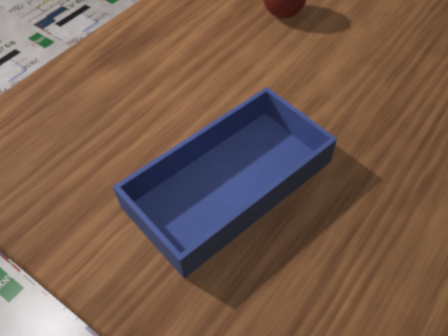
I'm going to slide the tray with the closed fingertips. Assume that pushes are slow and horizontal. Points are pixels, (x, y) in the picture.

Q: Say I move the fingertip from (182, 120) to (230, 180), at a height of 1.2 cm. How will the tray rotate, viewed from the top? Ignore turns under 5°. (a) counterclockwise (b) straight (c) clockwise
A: b
